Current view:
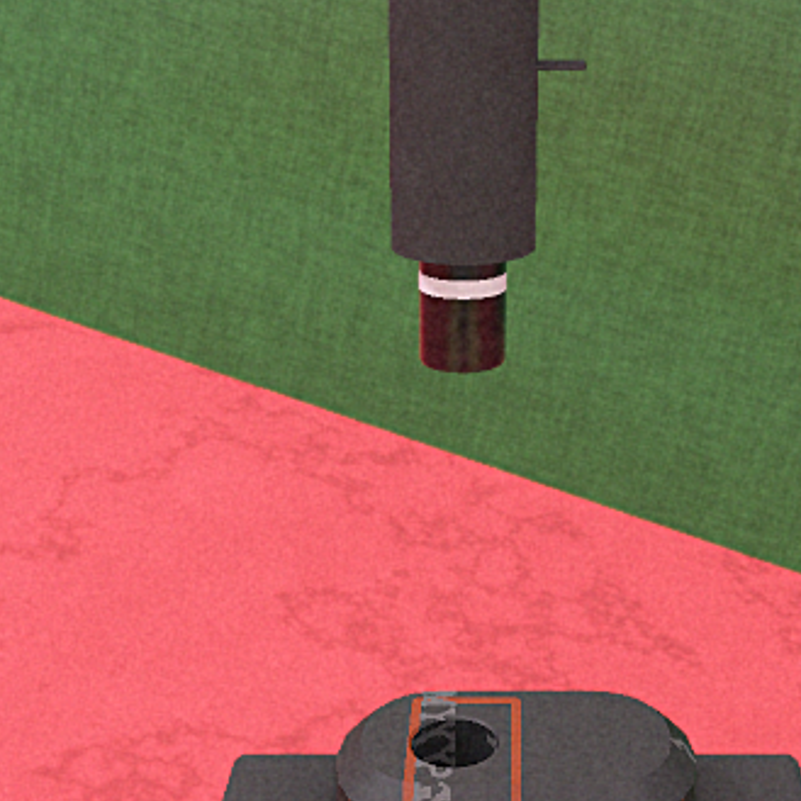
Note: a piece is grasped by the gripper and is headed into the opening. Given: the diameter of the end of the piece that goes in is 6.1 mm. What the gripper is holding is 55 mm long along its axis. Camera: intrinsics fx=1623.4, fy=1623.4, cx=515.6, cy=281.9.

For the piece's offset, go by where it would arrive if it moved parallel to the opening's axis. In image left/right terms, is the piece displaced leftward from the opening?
No
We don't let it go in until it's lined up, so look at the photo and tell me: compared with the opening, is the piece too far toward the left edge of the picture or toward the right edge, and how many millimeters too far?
Toward the right edge, 1 mm
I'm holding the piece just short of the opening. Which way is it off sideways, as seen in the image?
Right.
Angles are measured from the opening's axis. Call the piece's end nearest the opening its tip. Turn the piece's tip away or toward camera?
away
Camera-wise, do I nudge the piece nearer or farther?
nearer
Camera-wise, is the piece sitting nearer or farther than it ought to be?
farther
